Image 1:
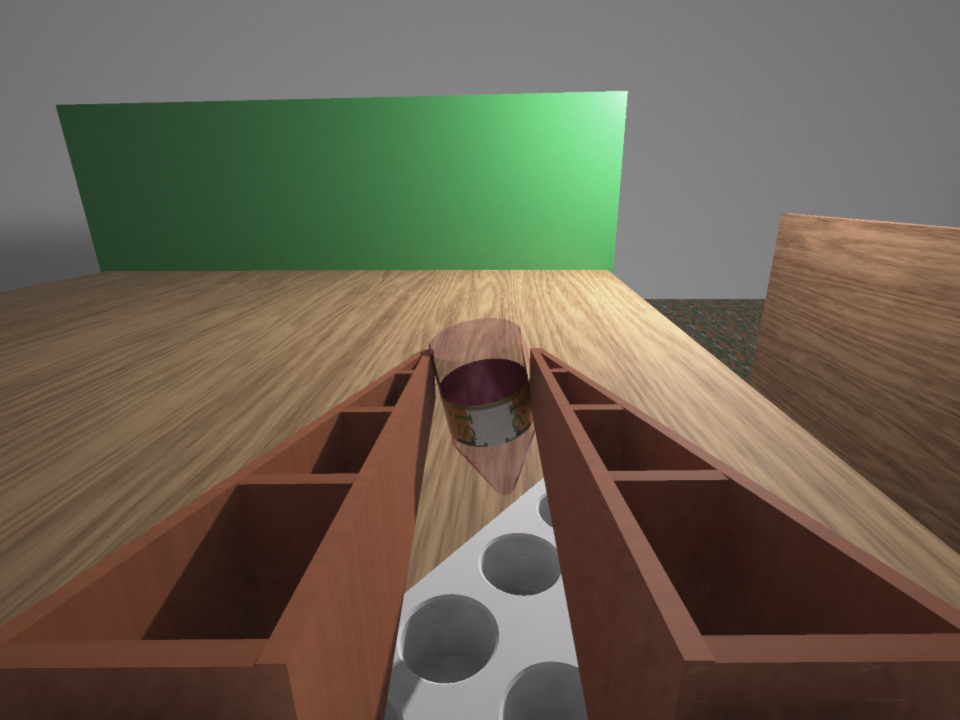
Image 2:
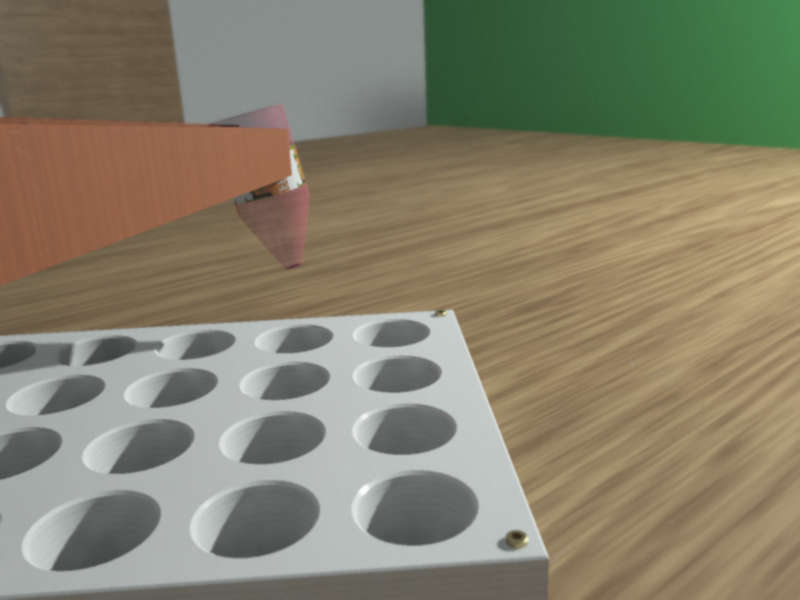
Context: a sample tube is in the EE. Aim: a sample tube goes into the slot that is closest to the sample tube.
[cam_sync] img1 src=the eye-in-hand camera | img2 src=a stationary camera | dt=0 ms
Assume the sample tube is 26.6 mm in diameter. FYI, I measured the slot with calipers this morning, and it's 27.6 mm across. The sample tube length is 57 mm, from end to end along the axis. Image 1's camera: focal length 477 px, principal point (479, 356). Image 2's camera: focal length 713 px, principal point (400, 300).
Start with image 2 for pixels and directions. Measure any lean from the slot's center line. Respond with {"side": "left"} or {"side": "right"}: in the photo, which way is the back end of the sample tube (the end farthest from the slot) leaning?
{"side": "left"}

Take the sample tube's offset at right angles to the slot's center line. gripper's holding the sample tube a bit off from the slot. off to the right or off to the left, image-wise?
to the right

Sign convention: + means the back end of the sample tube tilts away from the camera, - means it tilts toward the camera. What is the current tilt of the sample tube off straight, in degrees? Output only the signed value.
+4

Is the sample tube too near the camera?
No

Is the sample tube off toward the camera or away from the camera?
away from the camera
